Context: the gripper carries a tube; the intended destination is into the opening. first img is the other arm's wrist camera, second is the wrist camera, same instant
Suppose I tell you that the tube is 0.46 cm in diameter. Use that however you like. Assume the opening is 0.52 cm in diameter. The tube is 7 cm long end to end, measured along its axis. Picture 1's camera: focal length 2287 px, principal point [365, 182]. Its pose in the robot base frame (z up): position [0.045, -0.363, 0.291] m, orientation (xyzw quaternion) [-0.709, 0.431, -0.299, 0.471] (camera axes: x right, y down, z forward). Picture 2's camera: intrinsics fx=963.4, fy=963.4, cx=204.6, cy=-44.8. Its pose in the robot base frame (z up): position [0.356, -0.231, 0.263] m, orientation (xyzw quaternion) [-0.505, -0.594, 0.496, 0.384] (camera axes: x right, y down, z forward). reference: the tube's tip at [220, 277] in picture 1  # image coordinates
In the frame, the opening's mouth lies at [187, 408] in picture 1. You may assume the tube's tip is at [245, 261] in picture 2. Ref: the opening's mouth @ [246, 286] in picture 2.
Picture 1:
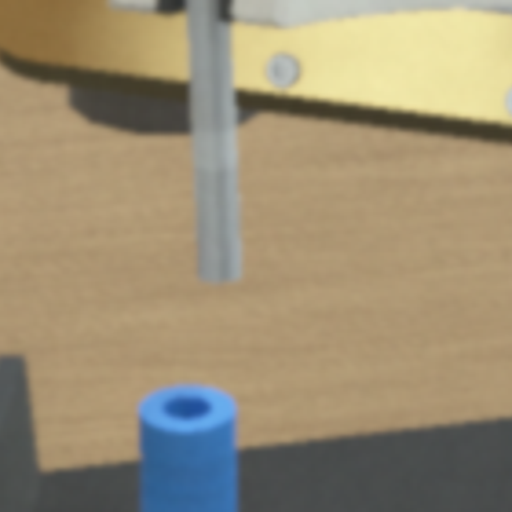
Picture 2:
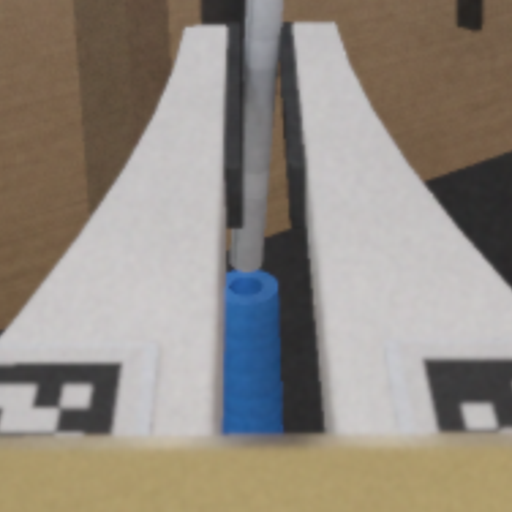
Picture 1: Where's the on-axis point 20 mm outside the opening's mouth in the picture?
[185, 229]
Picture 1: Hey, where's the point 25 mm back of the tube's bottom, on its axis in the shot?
[209, 41]
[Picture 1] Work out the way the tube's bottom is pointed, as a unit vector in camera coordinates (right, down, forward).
[0.03, 0.98, 0.22]
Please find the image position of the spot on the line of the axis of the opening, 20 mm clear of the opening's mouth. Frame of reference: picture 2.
[241, 165]
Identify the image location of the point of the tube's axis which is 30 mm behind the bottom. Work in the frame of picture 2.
[259, 72]
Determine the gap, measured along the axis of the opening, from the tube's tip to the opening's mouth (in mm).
10.3 mm
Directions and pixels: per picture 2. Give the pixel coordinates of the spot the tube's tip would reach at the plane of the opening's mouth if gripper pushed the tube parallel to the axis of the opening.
[248, 326]
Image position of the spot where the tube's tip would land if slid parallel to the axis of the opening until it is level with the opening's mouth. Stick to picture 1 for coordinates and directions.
[220, 364]
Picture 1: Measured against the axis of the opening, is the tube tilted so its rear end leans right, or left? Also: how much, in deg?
left, 2 deg
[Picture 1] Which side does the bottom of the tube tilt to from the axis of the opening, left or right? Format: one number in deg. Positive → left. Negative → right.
-2
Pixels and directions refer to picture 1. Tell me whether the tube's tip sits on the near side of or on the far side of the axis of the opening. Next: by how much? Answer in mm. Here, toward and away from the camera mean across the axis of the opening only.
far side, 9.8 mm
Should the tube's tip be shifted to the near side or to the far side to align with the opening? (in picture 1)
near side
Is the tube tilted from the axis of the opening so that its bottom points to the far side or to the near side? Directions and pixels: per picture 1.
near side
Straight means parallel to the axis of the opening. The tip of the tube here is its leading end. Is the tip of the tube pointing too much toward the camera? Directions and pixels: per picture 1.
Yes
